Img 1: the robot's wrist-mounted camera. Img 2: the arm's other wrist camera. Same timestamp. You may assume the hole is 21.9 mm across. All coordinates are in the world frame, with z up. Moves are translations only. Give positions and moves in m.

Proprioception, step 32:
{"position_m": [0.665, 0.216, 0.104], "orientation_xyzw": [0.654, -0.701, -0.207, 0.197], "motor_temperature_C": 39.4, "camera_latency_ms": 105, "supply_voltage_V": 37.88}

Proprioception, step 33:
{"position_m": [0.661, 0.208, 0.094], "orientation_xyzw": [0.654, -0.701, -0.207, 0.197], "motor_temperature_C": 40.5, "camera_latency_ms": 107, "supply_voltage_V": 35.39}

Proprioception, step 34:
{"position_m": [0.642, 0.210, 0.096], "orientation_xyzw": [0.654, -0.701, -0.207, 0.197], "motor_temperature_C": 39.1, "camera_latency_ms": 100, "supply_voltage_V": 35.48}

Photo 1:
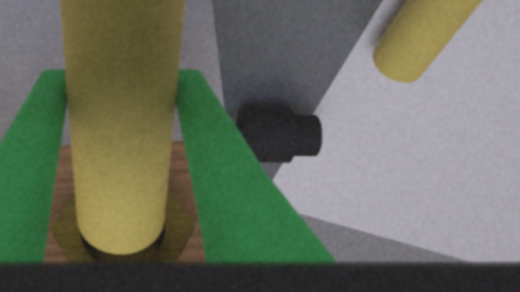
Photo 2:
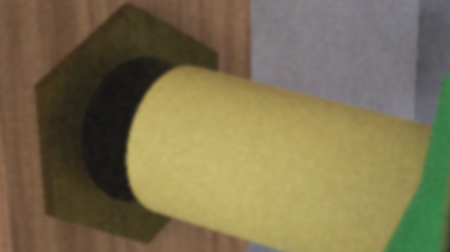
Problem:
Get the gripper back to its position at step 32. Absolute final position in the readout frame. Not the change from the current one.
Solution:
[0.665, 0.216, 0.104]
